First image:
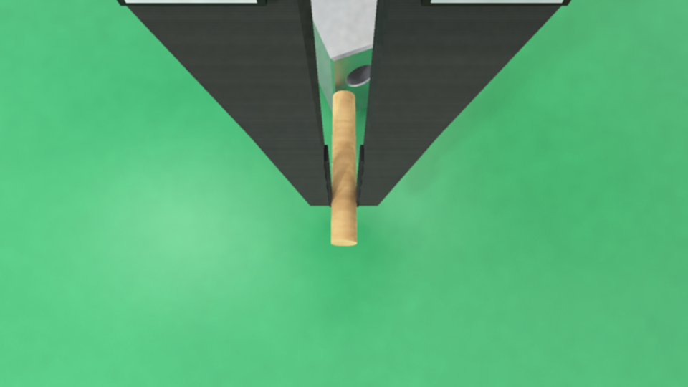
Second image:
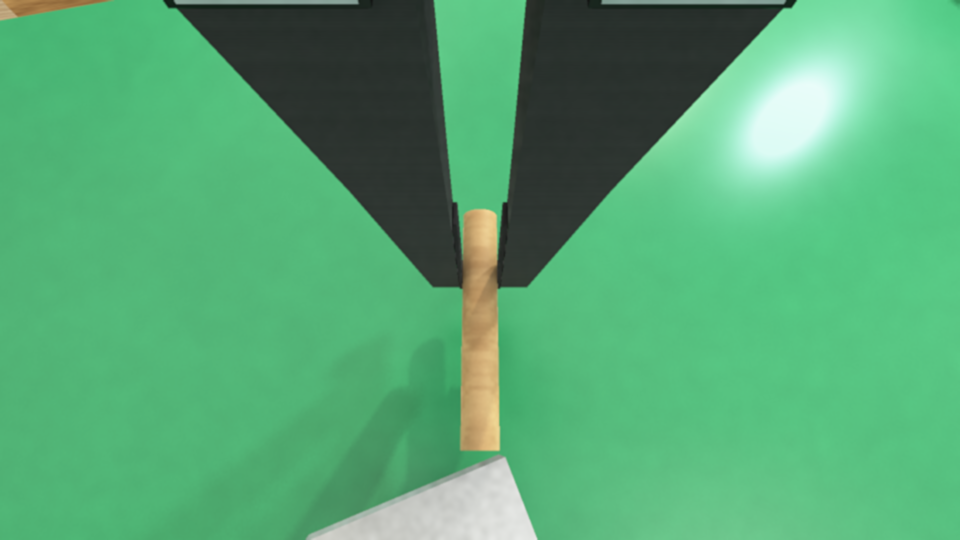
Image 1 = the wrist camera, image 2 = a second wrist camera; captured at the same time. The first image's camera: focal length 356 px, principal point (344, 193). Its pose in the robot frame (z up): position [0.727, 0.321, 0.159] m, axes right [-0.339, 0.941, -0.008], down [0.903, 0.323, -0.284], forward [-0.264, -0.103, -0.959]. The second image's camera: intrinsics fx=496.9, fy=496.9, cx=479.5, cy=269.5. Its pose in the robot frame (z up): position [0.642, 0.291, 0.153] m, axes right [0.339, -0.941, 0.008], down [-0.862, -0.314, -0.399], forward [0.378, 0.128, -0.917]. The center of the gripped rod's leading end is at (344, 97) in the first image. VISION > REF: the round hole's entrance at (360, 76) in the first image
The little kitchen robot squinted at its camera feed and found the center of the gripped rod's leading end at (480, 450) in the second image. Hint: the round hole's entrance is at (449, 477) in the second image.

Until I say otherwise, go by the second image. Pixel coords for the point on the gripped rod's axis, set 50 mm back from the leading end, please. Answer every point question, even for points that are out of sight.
(480, 258)
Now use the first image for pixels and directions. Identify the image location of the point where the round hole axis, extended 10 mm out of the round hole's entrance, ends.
(370, 95)
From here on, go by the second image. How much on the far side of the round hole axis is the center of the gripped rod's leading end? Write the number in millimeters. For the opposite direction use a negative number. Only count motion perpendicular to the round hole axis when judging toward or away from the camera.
+6.0
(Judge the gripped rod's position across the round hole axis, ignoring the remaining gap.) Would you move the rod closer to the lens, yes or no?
Yes
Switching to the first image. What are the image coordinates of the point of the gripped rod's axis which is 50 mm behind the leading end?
(344, 209)
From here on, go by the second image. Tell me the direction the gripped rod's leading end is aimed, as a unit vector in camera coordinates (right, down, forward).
[0.00, 0.94, -0.34]
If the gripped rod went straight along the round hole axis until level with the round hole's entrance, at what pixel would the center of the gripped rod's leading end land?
(484, 463)
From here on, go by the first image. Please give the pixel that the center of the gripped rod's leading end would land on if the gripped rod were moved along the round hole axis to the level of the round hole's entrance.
(341, 91)
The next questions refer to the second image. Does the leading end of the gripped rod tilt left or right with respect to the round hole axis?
left
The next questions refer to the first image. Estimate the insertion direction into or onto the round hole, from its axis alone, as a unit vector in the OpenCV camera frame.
[-0.37, -0.89, 0.27]
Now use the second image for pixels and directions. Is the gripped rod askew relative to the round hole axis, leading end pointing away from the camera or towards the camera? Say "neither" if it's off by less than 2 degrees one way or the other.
away
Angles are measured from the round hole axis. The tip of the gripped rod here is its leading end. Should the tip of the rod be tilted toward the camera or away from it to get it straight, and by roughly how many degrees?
Toward the camera, 4°
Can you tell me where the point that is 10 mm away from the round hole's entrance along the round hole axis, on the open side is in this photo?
(434, 434)
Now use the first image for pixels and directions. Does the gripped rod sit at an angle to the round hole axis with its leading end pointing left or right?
right
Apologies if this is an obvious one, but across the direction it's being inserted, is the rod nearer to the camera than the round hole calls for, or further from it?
further
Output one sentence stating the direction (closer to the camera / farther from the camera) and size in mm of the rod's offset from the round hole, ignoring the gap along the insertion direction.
The rod is 3.6 mm farther from the camera.
